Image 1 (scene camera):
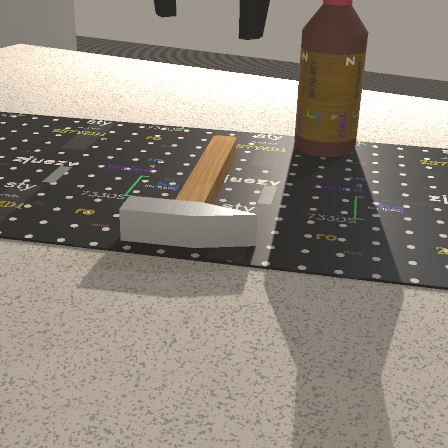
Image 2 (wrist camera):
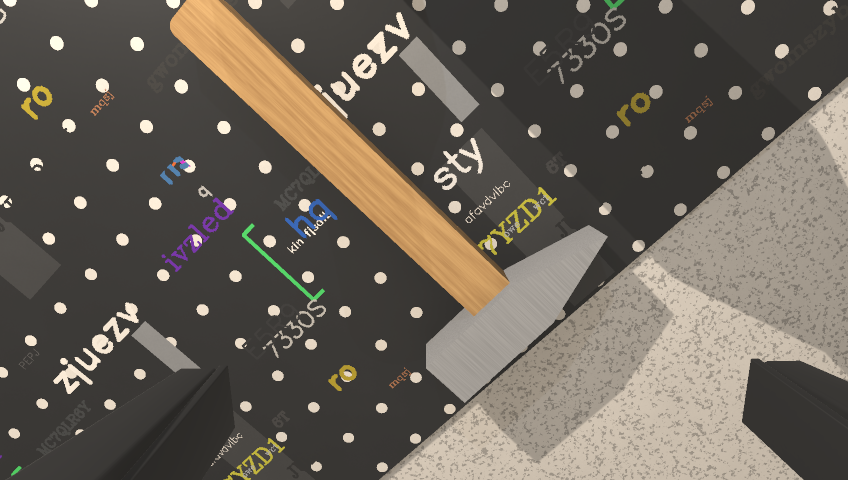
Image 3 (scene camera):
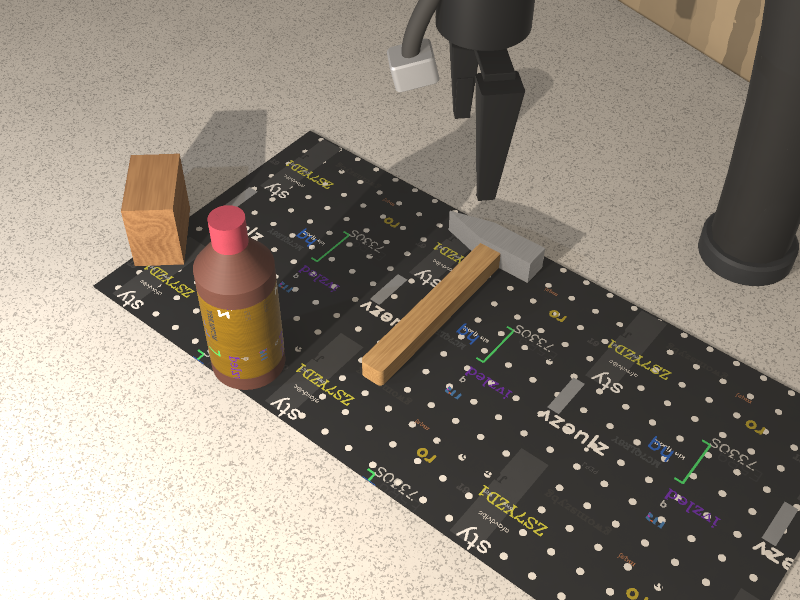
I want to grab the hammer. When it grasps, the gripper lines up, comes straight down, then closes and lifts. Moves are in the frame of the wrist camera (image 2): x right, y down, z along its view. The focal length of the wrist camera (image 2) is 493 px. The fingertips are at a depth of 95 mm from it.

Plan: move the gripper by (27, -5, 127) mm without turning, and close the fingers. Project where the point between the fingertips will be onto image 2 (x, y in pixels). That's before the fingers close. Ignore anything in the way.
(511, 294)

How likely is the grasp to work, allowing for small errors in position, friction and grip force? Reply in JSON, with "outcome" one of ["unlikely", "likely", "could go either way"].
{"outcome": "likely"}
